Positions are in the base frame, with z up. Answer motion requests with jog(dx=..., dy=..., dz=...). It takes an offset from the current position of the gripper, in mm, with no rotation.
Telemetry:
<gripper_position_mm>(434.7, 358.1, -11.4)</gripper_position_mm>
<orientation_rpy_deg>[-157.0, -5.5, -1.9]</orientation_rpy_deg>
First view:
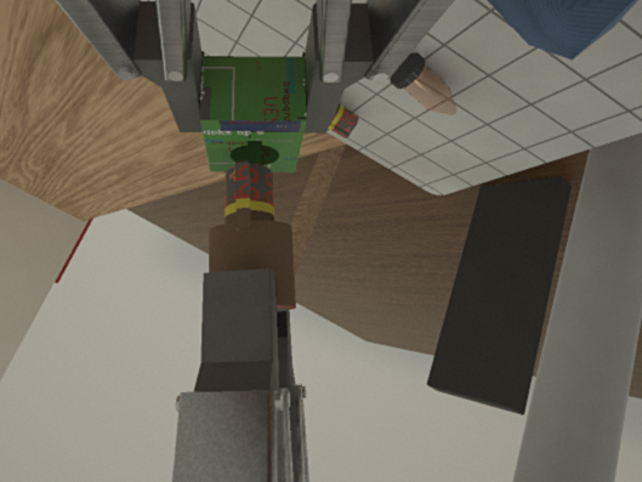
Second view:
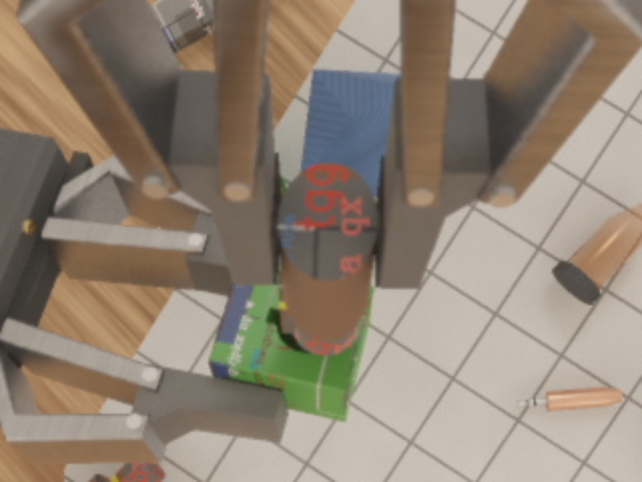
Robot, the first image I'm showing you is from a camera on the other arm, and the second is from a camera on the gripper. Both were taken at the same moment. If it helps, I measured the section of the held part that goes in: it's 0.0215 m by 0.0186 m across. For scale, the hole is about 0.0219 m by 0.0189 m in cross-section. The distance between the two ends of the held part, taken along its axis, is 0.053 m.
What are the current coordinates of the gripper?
(434.7, 358.1, -11.4)
